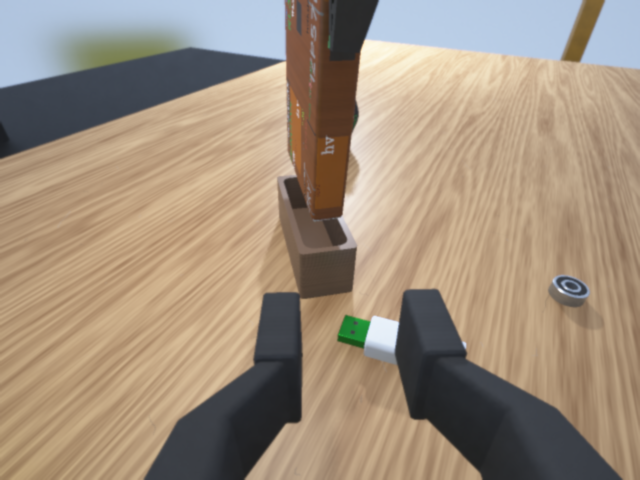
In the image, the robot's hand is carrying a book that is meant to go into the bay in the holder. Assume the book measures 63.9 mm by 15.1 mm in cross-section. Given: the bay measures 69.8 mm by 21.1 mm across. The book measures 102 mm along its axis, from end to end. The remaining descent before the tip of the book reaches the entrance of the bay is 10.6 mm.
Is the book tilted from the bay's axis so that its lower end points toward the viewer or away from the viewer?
away
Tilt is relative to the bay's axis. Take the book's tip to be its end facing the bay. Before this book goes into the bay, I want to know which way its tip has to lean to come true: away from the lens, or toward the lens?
Toward the lens
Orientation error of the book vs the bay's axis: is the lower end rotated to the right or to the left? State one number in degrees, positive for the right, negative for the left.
-1
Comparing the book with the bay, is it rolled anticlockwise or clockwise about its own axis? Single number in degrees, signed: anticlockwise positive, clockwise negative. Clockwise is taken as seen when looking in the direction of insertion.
1
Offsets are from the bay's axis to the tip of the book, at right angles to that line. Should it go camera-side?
Yes.
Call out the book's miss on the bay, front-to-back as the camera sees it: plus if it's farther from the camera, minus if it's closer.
+8.0 mm
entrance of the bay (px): (311, 206)
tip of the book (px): (312, 181)
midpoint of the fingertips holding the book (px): (316, 33)
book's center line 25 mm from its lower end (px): (313, 138)
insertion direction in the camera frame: [-0.02, 0.80, 0.60]
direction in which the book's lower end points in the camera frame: [-0.04, 0.72, 0.70]
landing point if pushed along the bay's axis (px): (312, 199)
